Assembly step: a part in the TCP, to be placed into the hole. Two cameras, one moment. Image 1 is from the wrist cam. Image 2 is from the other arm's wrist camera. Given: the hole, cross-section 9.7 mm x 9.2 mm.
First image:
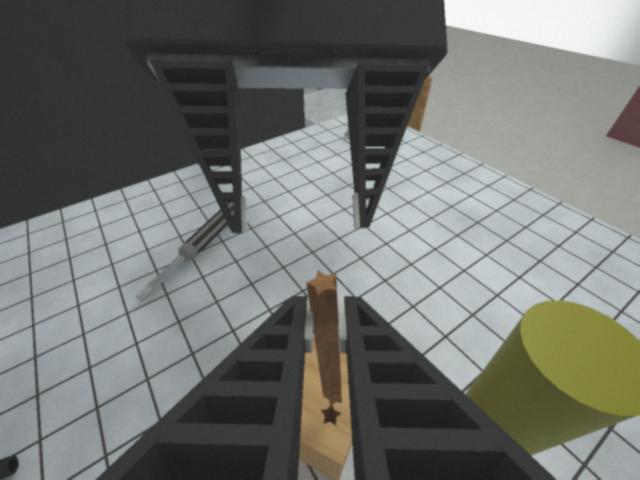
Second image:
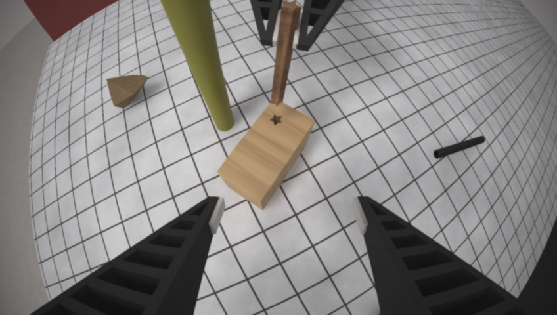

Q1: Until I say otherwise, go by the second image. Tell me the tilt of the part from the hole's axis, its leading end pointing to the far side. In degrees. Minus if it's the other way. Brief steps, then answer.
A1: If it were straight, the part would be seen about 34° from end-on
It's seen about 32° from end-on
Its rear end leans 34 - 32 = 2° to the near side, so its leading end points to the far side
So: 2
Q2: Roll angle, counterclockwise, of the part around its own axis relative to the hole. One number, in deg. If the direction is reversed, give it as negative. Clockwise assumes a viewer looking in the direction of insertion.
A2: 24
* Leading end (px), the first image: (333, 396)
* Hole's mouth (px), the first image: (330, 415)
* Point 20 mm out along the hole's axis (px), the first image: (331, 399)
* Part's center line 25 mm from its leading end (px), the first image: (330, 367)
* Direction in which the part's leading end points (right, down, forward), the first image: [0.08, 0.73, 0.68]
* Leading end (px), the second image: (276, 101)
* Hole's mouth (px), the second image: (276, 119)
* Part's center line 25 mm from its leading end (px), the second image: (280, 76)
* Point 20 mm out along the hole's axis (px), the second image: (277, 103)
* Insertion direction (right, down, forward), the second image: [-0.03, 0.35, 0.94]
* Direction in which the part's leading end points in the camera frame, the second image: [-0.08, 0.31, 0.95]
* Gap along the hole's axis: 22.9 mm
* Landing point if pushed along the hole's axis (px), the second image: (275, 119)
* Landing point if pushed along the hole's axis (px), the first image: (332, 415)
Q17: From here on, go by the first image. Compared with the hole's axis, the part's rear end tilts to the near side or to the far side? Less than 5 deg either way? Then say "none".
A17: none
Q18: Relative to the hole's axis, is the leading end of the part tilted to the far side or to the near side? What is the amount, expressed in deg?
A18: 1 deg to the near side
